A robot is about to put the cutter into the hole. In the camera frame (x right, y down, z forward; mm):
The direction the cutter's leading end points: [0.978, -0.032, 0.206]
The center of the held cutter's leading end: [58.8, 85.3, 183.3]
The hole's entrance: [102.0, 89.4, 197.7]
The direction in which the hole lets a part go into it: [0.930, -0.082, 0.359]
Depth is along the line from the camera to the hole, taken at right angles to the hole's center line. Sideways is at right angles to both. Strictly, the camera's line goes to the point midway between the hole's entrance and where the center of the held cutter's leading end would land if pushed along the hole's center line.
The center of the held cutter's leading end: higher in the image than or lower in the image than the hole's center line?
Higher
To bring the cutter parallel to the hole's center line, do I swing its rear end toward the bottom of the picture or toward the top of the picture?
Down
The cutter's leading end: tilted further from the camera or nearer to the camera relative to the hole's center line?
Nearer
